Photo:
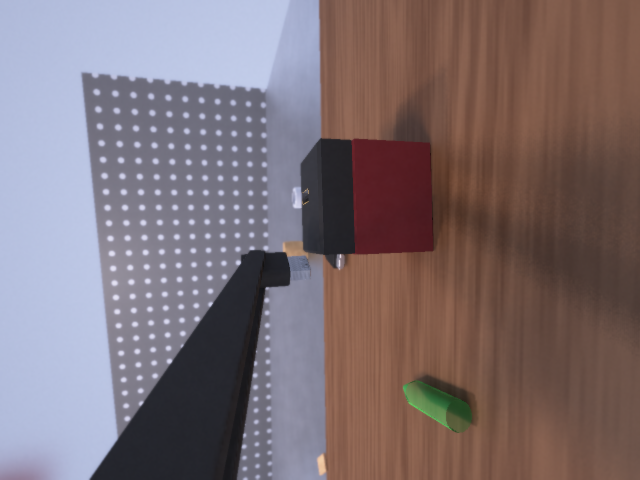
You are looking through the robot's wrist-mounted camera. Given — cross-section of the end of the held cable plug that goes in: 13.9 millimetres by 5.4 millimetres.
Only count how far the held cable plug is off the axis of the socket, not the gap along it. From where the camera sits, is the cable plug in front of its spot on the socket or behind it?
in front
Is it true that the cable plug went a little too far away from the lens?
No
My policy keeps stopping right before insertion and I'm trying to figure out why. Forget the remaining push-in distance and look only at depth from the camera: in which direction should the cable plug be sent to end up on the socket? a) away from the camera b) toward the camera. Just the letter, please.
a
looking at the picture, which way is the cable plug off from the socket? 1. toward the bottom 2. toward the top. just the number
1
